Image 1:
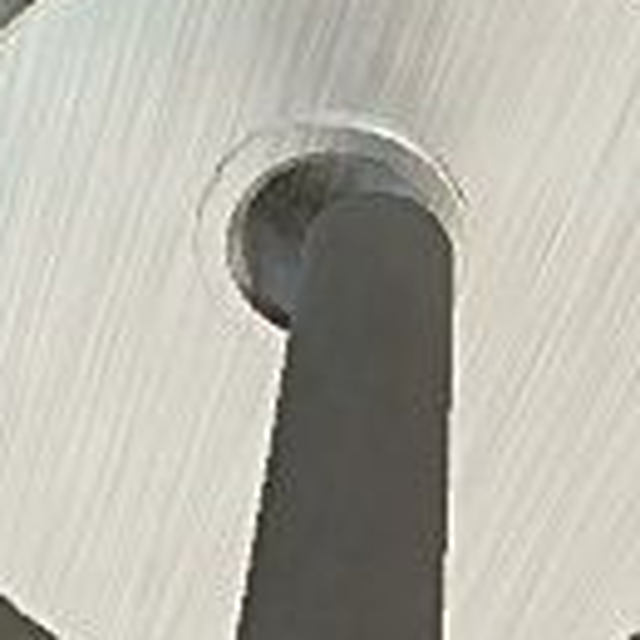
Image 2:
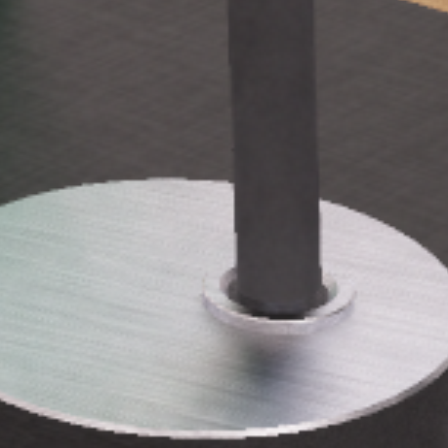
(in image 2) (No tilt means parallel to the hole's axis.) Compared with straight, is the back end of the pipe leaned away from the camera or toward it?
Away from the camera
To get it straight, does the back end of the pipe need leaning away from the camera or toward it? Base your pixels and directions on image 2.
Toward the camera
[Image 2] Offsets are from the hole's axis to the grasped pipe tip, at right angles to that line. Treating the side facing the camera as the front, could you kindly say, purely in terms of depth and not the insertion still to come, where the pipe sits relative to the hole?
In front of it
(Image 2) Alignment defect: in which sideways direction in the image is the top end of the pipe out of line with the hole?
Left
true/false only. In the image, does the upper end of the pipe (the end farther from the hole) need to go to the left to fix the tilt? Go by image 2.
false
